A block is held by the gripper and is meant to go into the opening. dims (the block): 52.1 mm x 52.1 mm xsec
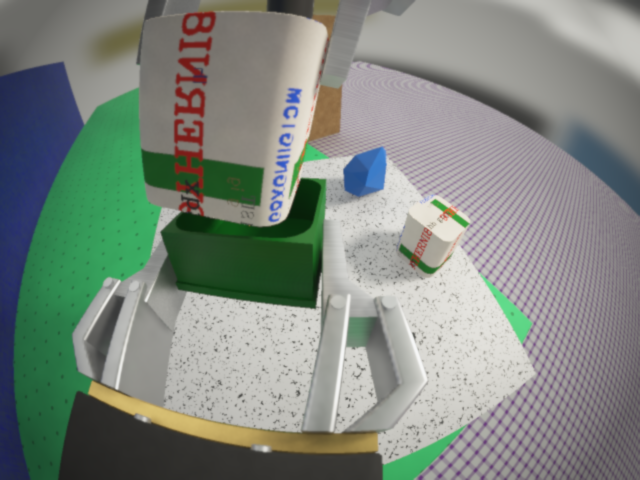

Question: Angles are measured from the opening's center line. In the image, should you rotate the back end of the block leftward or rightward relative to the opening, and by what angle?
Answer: Leftward, 9°
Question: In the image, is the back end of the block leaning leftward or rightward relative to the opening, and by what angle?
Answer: Rightward, 9°
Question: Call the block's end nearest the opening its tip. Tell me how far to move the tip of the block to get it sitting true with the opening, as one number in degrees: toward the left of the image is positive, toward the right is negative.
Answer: -9°
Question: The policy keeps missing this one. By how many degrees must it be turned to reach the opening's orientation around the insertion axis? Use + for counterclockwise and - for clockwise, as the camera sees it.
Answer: -2°
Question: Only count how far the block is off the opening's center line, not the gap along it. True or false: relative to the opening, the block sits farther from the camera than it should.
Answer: False
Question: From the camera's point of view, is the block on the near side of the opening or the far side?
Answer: The near side.
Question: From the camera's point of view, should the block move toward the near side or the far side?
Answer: Toward the far side.
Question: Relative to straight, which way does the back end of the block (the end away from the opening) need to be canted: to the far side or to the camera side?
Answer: Far side
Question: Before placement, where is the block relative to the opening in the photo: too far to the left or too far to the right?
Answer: It's too far to the left.
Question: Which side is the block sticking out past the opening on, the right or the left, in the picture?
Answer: left
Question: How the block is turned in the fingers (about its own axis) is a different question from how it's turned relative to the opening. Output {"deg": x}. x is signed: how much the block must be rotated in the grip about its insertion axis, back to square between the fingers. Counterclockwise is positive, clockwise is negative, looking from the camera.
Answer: {"deg": 4}
